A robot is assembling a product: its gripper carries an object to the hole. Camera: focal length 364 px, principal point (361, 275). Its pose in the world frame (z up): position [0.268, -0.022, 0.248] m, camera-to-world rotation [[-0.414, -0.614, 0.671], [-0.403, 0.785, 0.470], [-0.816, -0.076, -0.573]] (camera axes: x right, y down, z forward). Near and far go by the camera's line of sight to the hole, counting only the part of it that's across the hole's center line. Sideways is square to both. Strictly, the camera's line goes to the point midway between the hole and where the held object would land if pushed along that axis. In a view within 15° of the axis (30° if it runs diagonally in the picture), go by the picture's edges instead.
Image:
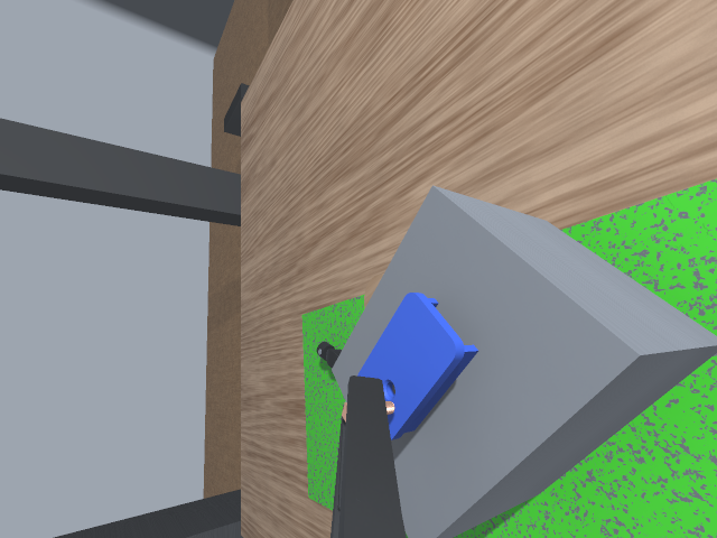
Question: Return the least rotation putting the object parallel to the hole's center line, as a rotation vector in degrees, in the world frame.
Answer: [-16, 9, 0]
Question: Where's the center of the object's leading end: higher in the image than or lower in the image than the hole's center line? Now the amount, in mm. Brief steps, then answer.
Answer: Leading end at (389, 407), hole at (388, 389)
Gap along the axis ≈ 3.3 mm
Pushed straight in, it lands at (396, 406)
Its miss has a component of 17.4 px toward the bottom of the picture
Scale that way ≈ 2.6 px/mm
Offset = 17.4 / 2.6 = 6.7 mm
=> 6.7 mm lower
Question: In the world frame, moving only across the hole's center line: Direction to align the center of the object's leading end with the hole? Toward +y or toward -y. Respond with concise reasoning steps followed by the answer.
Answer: Move toward the bottom of the picture ≈ -6.7 mm, along [-0.85, 0.52, 0.00]
Move further from the camera ≈ 3.0 mm, along [0.52, 0.85, 0.00]
y: -6.7 × 0.52 + 3.0 × 0.85 = -0.9 mm
=> -y
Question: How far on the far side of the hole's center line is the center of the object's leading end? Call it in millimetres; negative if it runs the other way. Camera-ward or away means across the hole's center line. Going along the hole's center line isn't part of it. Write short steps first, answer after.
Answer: Leading end at (389, 407), hole at (388, 389)
Gap along the axis ≈ 3.3 mm
Pushed straight in, it lands at (396, 406)
Its miss has a component of 4.7 px nearer to the camera
Scale that way ≈ 1.55 px/mm
Offset = 4.7 / 1.55 = 3.0 mm
=> -3.0
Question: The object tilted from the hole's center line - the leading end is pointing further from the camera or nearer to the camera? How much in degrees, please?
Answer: Hard to tell from this view: somewhere between 9° further and 37° further. I'd look again from closer, or from another side.
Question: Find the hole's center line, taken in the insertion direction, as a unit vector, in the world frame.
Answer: [0.00, 0.00, -1.00]
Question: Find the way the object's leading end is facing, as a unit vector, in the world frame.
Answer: [0.15, 0.27, -0.95]
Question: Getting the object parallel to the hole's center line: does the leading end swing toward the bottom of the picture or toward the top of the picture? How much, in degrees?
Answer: Can't tell exactly from this view: probably between 14° up and 14° down. A closer look or another angle would help.
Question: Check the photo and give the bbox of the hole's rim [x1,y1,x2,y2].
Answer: [384, 382, 393, 397]
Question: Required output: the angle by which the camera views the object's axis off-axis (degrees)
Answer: 33
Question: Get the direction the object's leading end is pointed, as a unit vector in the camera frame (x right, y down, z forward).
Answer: [0.60, 0.19, 0.77]
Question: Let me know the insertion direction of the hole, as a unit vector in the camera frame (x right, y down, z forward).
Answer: [0.82, 0.08, 0.57]
